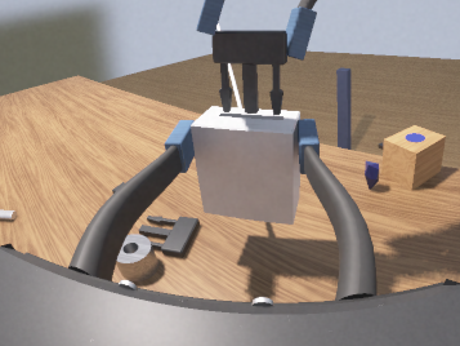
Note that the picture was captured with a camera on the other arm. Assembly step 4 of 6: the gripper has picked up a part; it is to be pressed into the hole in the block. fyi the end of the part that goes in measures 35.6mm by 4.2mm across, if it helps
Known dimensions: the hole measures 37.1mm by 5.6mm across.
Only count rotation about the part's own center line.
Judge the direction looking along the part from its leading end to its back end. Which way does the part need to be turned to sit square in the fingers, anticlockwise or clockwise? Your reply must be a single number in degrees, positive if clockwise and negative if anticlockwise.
+23.0

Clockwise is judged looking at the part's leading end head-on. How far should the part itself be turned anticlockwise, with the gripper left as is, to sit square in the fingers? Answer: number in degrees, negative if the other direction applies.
-23.0

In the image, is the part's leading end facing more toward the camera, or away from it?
away

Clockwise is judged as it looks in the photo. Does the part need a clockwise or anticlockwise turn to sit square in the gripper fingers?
anticlockwise

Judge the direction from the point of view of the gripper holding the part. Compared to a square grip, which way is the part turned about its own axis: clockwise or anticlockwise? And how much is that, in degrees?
clockwise, 23.0°
